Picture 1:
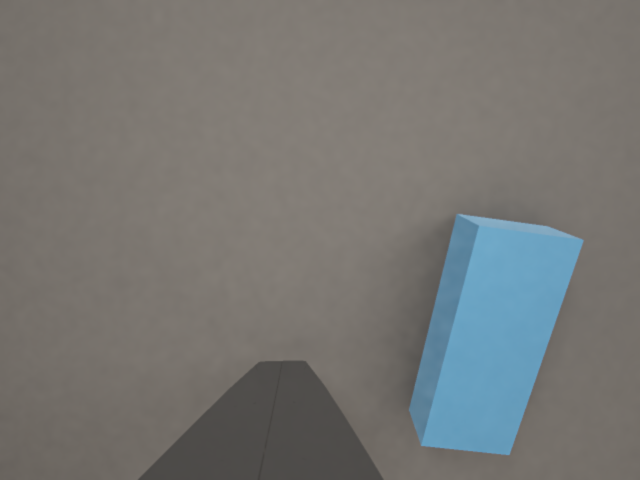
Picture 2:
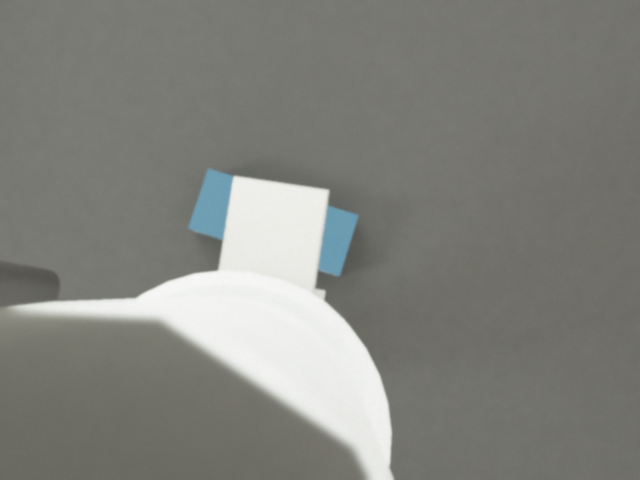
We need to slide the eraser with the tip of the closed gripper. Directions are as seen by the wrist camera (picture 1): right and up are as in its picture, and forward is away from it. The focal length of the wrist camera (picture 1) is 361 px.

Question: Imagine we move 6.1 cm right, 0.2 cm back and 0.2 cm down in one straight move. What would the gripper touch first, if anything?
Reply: The eraser

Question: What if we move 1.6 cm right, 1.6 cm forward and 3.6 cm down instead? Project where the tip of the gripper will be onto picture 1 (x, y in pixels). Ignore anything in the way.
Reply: (340, 466)

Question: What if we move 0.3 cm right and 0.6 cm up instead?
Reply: (293, 345)
